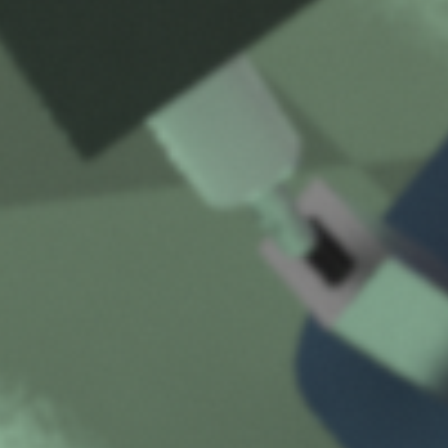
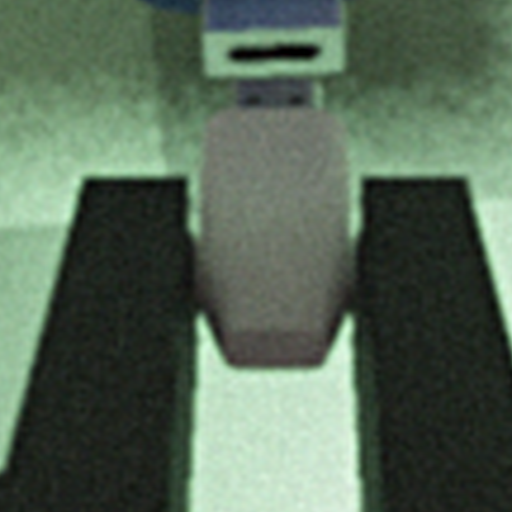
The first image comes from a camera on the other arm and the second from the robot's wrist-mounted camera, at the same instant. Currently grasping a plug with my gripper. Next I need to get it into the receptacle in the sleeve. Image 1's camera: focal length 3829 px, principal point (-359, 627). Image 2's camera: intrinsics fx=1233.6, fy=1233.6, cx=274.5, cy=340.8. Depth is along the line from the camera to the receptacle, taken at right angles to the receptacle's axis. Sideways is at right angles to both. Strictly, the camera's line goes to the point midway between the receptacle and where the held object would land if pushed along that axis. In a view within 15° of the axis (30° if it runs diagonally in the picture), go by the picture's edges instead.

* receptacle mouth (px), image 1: (322, 252)
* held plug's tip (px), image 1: (285, 227)
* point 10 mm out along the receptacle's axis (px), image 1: (221, 185)
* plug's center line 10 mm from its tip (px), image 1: (217, 122)
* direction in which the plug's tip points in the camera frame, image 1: [0.54, 0.64, 0.55]
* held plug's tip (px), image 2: (274, 88)
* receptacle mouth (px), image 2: (274, 53)
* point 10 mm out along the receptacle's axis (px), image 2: (278, 151)
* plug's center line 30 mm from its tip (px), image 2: (274, 348)
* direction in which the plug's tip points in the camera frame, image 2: [0.00, -0.75, 0.66]
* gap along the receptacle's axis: 4 mm
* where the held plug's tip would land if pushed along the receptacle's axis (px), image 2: (273, 53)
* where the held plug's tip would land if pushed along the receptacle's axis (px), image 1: (322, 251)
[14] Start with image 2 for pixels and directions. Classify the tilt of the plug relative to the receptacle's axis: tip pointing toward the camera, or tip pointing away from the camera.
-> away
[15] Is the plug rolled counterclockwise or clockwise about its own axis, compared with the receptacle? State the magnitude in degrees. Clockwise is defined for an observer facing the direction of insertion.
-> clockwise, 1 degree
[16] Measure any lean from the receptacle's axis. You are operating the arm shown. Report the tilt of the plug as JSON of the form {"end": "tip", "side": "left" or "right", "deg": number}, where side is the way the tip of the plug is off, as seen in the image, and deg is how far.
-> {"end": "tip", "side": "right", "deg": 2}
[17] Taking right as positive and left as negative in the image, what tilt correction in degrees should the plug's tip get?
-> -2°
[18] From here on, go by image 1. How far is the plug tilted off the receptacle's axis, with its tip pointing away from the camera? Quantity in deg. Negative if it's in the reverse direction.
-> 1
